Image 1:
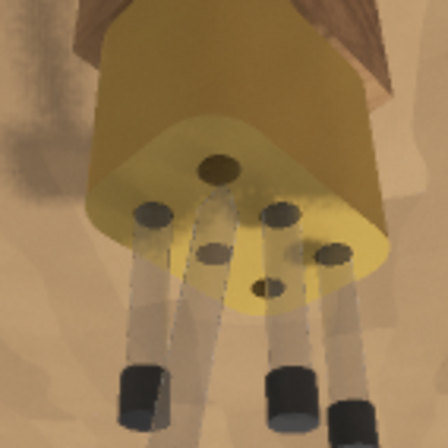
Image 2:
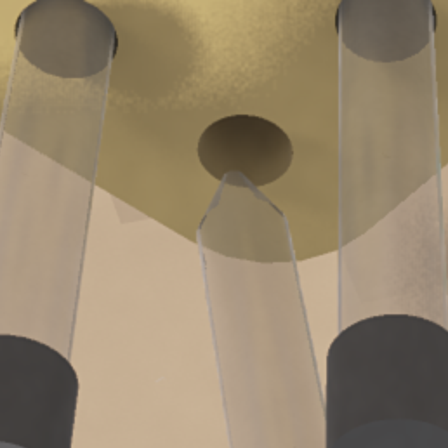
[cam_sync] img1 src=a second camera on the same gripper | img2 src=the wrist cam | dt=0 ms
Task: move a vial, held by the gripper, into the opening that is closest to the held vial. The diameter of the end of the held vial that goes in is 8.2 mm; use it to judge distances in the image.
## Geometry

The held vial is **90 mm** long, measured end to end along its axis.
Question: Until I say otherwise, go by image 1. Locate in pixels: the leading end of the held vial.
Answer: (223, 187)
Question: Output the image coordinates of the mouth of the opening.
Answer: (219, 170)
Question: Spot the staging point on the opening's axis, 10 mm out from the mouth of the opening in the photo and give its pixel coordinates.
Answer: (219, 208)
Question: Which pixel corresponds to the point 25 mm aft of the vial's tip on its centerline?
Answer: (203, 289)
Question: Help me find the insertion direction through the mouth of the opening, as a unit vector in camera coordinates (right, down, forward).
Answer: [0.03, -0.87, 0.49]
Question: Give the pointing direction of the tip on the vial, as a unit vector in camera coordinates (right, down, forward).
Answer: [0.19, -0.86, 0.46]
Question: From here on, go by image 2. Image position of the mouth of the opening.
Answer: (245, 151)
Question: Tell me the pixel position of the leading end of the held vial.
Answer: (233, 179)
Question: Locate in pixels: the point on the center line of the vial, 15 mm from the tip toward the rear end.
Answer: (253, 292)
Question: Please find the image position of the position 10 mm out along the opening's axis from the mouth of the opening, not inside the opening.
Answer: (241, 225)
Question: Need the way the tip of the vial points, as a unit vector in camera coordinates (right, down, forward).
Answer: [-0.19, -0.73, 0.65]
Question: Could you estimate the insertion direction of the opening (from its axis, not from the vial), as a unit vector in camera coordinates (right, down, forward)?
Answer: [-0.03, -0.76, 0.65]
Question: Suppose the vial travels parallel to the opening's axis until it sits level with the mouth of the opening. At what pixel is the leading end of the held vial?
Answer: (235, 149)
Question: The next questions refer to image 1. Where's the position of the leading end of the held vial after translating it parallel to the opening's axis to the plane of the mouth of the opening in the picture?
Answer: (223, 171)
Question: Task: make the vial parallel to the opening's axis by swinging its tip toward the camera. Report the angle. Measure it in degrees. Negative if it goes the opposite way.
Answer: 0
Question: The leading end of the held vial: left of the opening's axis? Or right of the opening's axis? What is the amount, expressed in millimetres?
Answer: 1 mm right
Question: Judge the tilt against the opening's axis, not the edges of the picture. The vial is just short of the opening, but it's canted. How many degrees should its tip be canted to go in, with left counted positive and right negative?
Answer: +9°
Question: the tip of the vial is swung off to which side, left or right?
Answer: right
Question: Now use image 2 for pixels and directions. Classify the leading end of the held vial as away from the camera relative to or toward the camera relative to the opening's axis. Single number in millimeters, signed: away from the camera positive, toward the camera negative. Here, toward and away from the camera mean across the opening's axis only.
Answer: 0
